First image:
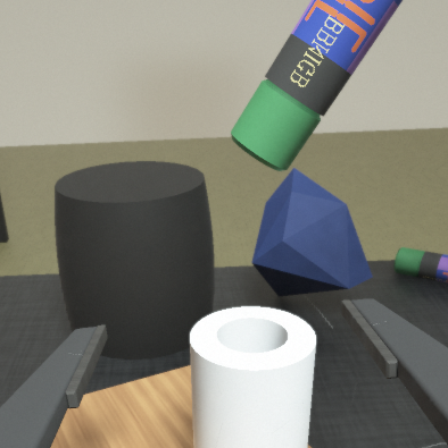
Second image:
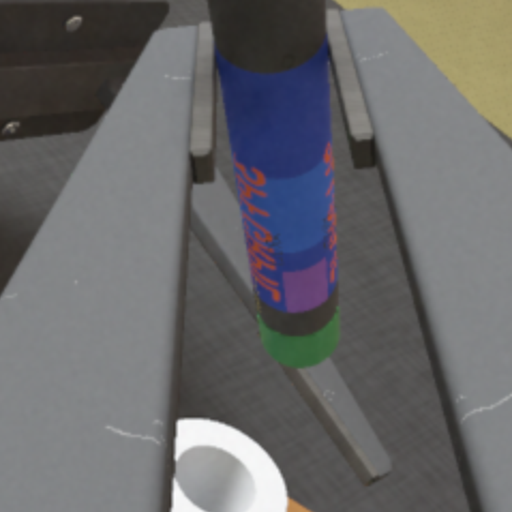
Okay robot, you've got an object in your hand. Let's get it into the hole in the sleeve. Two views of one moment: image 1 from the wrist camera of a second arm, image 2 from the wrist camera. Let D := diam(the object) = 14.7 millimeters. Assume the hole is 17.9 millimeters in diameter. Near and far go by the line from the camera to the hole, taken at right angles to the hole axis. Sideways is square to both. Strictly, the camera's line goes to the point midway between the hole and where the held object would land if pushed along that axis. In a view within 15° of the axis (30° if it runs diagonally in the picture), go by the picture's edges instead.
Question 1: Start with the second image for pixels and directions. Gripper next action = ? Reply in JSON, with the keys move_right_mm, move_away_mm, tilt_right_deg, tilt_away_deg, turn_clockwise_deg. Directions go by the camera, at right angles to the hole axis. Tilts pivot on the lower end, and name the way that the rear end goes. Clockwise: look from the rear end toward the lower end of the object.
{"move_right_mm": -1.3, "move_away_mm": 0.9, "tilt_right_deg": 14, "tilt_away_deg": 30, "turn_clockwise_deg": 0}
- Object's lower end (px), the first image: x=256, y=154
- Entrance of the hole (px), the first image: x=252, y=334
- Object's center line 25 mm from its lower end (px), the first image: x=327, y=44
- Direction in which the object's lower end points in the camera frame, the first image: [-0.51, 0.74, 0.43]
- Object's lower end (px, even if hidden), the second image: x=300, y=332
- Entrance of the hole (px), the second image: x=215, y=480
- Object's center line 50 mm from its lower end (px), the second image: x=285, y=187
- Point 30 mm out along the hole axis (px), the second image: x=268, y=378
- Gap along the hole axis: 44.1 mm
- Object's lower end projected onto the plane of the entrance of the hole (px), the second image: x=219, y=486
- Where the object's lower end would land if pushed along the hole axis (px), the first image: x=252, y=331
